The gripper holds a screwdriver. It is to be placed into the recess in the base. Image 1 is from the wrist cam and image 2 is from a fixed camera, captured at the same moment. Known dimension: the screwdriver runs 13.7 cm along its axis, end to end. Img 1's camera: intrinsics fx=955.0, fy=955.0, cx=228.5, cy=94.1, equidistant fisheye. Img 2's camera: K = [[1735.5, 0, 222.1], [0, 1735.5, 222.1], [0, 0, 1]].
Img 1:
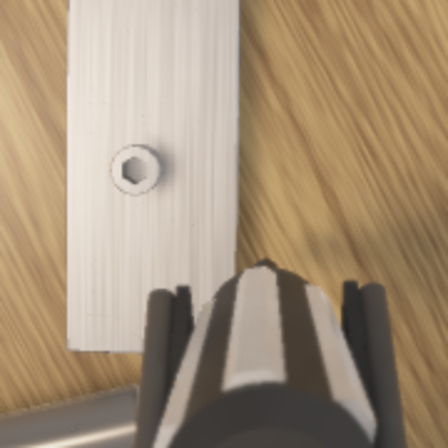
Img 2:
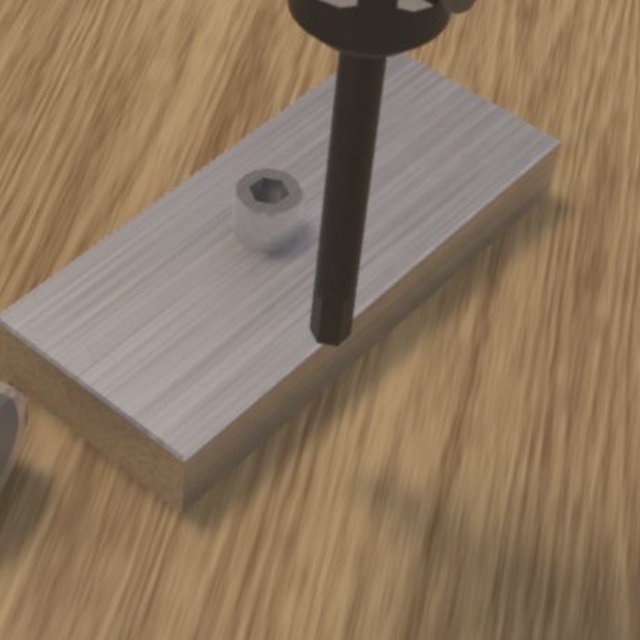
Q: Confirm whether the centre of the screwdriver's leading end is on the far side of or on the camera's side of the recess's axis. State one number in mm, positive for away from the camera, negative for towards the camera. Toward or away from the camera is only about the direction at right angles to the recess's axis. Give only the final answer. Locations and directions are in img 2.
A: -36.4
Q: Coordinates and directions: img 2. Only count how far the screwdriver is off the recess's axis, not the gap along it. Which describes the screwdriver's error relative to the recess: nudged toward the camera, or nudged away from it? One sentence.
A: It's nudged toward the camera.
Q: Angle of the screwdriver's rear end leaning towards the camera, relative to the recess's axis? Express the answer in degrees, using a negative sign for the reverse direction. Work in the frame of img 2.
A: -1
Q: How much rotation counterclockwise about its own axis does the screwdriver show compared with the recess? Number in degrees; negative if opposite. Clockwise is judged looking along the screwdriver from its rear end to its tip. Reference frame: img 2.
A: +2
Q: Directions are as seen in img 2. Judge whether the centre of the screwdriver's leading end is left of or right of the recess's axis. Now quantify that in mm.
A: 11.9 mm right
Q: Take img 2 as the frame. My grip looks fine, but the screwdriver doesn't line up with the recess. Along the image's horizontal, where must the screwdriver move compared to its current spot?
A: To the left of it.
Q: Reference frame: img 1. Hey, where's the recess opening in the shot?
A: (134, 170)
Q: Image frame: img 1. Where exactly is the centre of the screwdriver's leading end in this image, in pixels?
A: (265, 270)
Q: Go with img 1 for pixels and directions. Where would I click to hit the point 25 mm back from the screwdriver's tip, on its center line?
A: (266, 289)
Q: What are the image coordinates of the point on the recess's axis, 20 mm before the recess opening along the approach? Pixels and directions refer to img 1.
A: (123, 176)
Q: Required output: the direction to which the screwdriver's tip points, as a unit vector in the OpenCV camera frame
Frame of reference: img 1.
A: [0.03, 0.03, 1.00]
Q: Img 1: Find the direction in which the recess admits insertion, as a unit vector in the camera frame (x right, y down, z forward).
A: [0.02, 0.01, 1.00]
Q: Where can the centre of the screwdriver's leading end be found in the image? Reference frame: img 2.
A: (329, 333)
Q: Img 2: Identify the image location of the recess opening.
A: (269, 190)
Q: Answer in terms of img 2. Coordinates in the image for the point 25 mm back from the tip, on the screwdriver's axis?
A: (344, 213)
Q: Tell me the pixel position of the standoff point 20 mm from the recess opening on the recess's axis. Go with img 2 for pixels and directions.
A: (276, 100)
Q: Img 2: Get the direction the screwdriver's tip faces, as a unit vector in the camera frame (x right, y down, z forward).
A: [-0.04, 0.73, 0.69]
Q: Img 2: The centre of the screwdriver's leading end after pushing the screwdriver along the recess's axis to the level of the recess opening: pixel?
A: (326, 358)
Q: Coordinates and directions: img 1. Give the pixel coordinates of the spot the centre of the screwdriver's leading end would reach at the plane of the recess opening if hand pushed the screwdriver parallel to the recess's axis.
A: (265, 266)
